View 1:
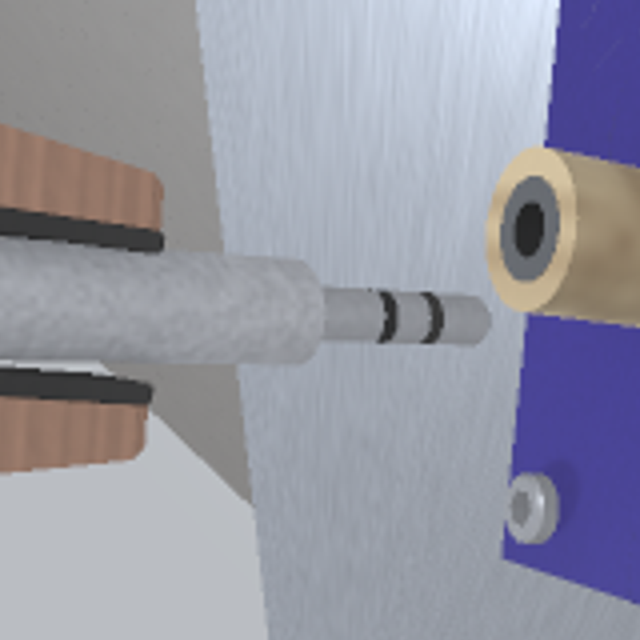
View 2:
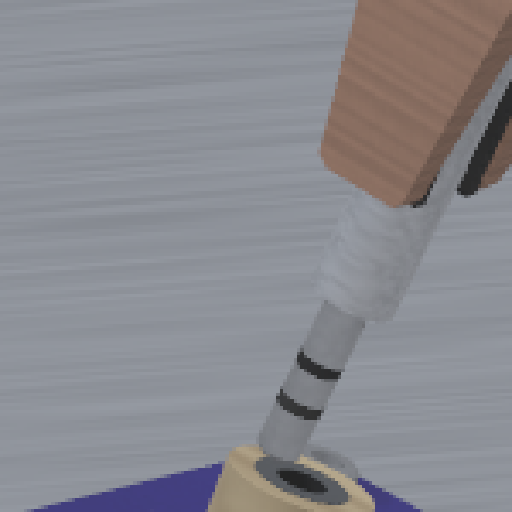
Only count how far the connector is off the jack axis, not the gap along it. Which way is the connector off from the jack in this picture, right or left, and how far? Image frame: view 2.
Left, 2.6 mm
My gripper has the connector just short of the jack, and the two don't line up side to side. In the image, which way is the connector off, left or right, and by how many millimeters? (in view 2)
Left, 2.6 mm
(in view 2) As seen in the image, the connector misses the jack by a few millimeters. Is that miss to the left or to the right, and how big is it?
To the left, 2.6 mm
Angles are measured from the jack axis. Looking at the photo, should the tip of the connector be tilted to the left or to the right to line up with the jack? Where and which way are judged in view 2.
To the right.
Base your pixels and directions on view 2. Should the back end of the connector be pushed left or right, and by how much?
Left, 5°
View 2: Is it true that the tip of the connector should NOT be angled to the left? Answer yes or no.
yes
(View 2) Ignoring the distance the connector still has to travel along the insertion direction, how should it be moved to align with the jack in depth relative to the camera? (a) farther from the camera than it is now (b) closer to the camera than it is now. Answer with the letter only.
a
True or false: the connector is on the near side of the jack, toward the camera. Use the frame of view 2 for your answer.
True
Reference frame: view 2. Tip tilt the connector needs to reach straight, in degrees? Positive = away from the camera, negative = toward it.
-6°
